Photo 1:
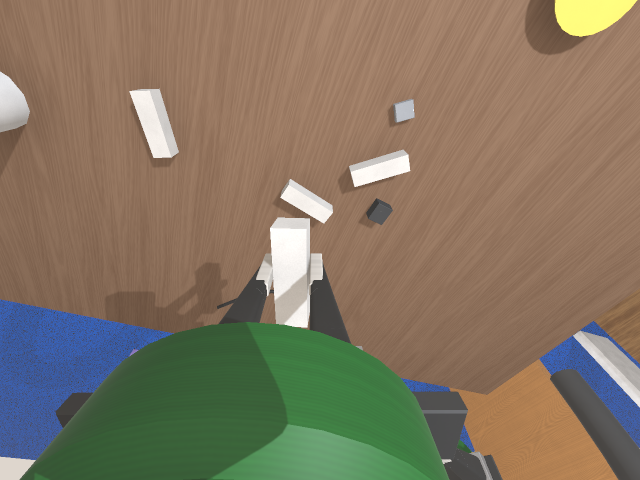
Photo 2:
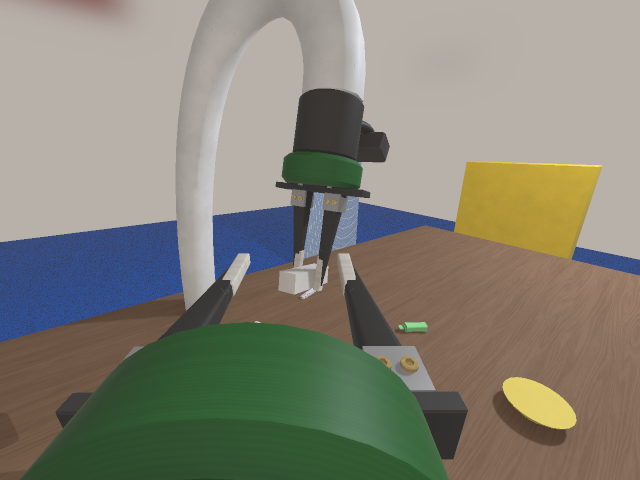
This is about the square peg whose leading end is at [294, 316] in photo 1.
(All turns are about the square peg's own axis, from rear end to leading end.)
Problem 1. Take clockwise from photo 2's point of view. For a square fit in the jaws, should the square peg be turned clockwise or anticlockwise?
clockwise

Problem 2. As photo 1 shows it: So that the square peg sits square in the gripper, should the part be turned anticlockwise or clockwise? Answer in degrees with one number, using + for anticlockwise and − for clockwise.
5

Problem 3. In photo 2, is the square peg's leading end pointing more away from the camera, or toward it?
toward

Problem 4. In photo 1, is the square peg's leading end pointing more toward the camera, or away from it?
away
